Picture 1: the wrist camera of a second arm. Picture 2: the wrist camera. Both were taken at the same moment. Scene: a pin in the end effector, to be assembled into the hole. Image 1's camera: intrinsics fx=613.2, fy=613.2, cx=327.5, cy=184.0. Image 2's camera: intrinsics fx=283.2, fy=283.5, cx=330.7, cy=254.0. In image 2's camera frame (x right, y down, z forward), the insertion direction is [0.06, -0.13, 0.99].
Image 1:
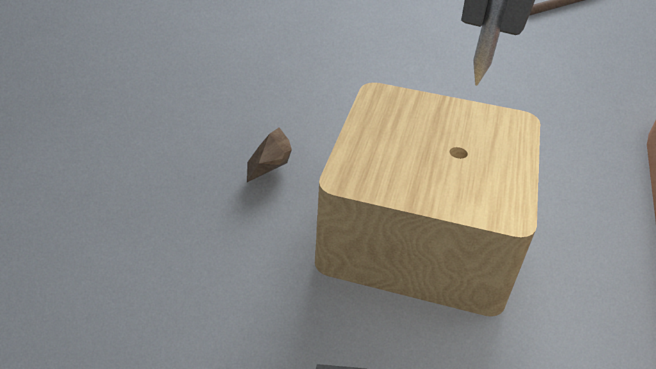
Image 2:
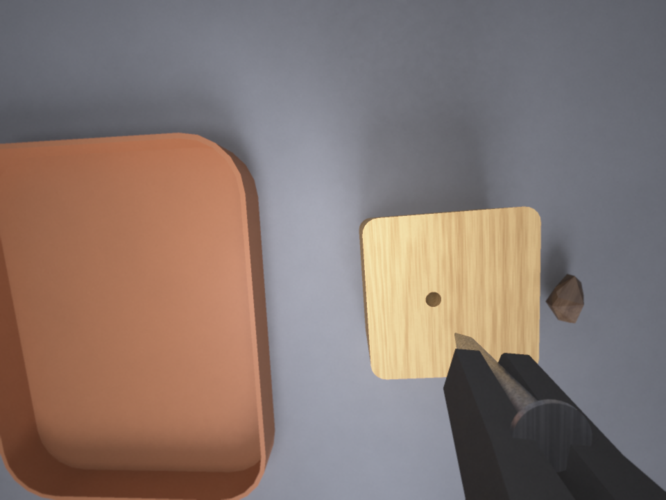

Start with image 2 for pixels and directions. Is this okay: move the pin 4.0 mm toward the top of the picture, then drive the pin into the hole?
Yes. It's already straight, so go ahead.
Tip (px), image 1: [476, 84]
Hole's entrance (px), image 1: [458, 152]
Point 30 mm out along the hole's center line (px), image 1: [476, 78]
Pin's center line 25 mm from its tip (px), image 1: [494, 13]
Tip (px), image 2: [455, 334]
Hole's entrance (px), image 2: [433, 299]
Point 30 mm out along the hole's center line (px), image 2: [462, 327]
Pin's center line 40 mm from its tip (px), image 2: [534, 419]
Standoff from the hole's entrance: 25.3 mm
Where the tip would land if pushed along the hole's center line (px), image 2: [432, 308]
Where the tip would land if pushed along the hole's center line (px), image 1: [461, 146]
